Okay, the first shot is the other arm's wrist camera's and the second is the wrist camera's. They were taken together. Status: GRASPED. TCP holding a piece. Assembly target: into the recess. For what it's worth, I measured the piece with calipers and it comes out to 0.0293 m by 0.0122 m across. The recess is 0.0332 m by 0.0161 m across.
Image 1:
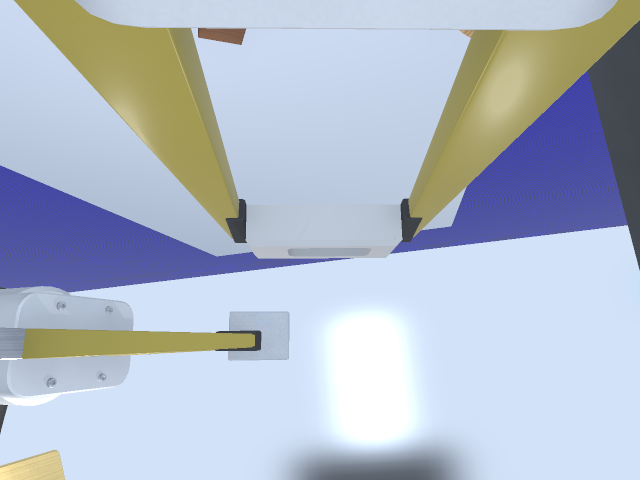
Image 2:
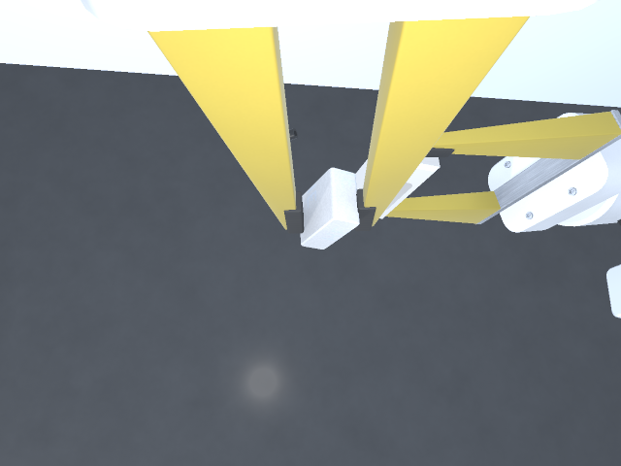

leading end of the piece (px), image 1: [259, 312]
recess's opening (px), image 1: [328, 252]
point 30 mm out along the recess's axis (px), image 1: [330, 327]
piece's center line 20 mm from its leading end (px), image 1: [258, 353]
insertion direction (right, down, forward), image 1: [-0.01, -0.97, 0.23]
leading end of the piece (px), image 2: [326, 186]
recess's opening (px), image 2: [386, 196]
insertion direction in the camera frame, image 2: [-0.03, -0.91, 0.41]
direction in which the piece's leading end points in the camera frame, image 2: [-0.03, -0.91, 0.41]
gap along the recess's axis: 20.3 mm
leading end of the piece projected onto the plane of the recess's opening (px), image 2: [324, 147]
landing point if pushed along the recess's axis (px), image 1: [260, 272]

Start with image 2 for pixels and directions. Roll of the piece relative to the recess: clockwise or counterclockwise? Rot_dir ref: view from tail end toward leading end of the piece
clockwise

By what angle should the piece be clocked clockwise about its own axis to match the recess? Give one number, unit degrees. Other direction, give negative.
-8.3

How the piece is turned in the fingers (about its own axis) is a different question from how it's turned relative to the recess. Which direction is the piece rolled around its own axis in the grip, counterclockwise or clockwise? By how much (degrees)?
clockwise, 28.9°

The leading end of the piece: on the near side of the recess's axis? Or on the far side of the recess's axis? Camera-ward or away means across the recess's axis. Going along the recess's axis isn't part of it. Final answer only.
near side

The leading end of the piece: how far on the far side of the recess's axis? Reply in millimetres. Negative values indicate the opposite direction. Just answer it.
-52.2
